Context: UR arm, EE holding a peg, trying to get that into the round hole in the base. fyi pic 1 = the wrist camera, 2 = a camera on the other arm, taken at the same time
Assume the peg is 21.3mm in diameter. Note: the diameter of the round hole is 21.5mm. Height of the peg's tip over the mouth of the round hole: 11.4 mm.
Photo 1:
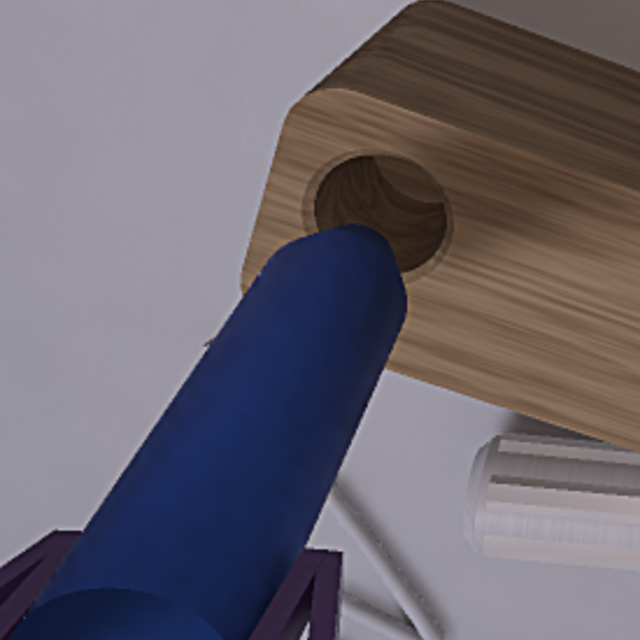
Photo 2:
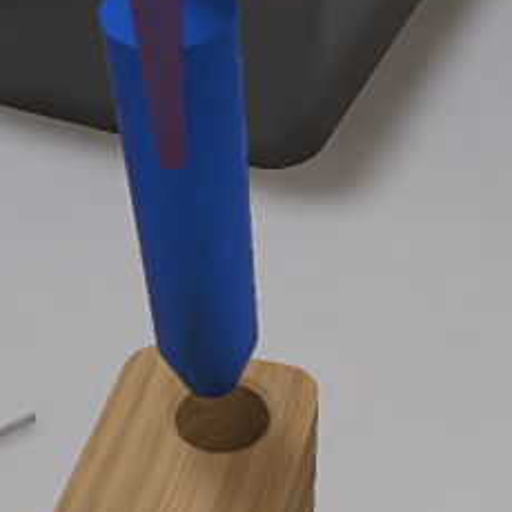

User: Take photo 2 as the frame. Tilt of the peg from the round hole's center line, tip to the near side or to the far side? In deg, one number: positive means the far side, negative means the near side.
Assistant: +4
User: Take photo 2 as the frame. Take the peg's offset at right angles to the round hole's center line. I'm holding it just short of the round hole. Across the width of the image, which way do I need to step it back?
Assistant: To the right.
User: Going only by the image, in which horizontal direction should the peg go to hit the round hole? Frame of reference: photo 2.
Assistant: Rightward
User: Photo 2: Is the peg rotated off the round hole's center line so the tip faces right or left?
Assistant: right
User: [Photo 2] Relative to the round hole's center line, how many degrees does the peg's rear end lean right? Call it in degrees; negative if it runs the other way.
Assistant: -2
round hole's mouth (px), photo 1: (377, 219)
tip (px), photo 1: (355, 259)
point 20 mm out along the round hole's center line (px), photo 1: (336, 273)
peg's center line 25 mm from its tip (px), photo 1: (308, 342)
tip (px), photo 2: (212, 376)
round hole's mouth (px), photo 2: (222, 412)
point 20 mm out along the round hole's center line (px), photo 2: (218, 348)
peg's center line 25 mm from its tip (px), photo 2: (202, 294)
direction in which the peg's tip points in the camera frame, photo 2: [0.04, 0.57, 0.82]
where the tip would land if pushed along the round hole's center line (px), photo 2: (214, 412)
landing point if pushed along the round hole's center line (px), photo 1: (377, 228)
